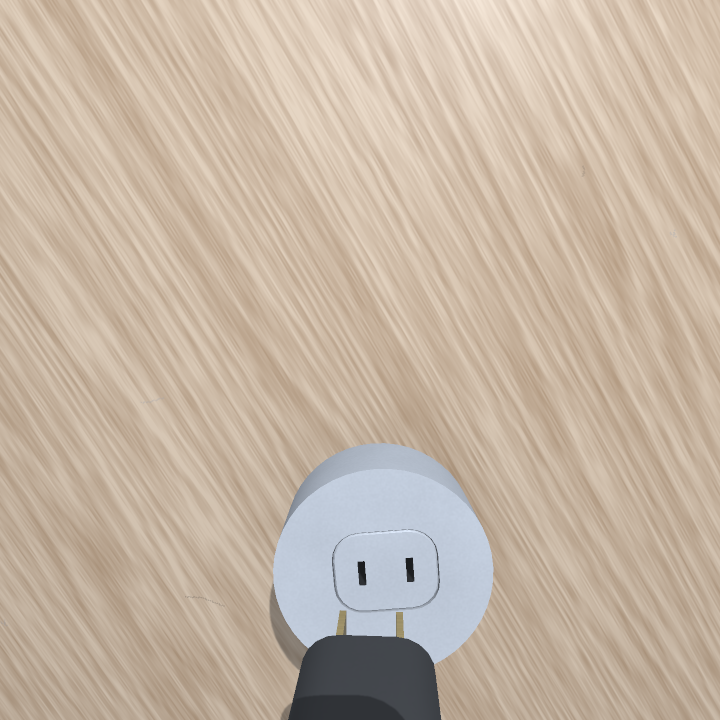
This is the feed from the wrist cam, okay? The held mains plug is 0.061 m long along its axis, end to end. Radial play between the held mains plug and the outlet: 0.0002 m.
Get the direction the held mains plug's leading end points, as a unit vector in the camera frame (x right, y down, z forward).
[0.06, -0.12, 0.99]
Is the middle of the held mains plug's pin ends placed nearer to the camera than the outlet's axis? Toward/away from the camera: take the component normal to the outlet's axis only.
No
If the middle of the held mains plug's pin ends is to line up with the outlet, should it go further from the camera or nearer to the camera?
Nearer
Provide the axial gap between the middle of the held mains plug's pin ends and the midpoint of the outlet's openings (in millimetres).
18.5 mm
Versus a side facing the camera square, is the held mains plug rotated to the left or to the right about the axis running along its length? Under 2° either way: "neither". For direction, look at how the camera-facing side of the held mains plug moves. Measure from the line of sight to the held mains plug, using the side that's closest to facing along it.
Left
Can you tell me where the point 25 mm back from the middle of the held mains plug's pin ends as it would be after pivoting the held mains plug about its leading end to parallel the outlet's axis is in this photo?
(373, 716)
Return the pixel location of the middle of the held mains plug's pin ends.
(371, 623)
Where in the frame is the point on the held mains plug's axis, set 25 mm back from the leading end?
(366, 716)
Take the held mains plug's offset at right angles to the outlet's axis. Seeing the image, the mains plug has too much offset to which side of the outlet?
The left
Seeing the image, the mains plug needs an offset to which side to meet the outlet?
The right
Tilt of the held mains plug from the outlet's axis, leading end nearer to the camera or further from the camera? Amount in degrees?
0°
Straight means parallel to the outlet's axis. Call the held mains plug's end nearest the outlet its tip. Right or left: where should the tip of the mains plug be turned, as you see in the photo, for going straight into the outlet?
left
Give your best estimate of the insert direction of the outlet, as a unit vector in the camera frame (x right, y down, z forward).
[0.01, -0.12, 0.99]
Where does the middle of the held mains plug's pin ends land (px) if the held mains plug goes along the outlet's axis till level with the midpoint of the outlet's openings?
(370, 577)
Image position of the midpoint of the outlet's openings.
(385, 571)
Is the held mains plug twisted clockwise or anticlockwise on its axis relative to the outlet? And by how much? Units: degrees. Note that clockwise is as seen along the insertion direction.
Clockwise, 4°
